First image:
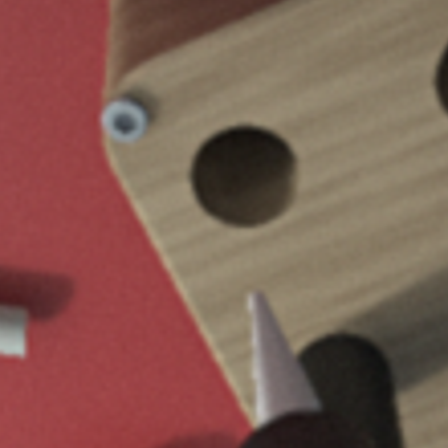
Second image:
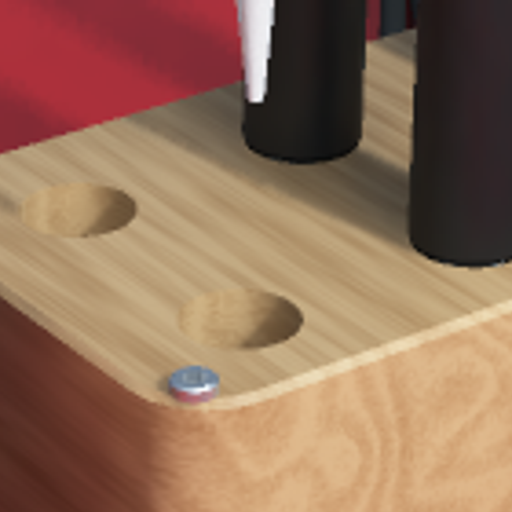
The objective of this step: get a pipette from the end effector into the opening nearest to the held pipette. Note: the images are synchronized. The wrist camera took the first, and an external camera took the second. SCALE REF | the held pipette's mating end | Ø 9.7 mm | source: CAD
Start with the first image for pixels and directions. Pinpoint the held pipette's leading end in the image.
(257, 297)

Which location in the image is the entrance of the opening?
(245, 177)

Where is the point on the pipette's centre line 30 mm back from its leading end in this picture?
(293, 432)

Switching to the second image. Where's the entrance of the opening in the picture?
(239, 319)

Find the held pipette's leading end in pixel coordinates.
(255, 99)

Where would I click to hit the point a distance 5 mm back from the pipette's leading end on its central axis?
(255, 59)

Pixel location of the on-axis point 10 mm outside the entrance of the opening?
(240, 248)

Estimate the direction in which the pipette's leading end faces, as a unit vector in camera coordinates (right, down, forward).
[0.03, 0.84, 0.54]

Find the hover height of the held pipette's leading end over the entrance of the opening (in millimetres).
29.7 mm

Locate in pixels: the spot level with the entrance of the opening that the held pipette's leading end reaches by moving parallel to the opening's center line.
(253, 315)

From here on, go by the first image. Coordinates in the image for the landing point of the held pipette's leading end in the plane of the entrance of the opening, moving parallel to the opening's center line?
(249, 189)

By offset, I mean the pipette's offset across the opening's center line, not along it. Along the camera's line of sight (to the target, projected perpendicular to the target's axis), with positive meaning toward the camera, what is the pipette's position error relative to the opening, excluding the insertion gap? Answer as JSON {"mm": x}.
{"mm": -1.9}

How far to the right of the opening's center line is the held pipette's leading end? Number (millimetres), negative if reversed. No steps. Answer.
+0.4

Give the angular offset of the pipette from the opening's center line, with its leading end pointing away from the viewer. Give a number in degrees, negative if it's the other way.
-1

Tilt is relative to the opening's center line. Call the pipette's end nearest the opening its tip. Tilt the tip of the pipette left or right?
Right

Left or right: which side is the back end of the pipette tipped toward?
Right

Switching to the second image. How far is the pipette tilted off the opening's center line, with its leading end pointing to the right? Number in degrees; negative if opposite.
+1
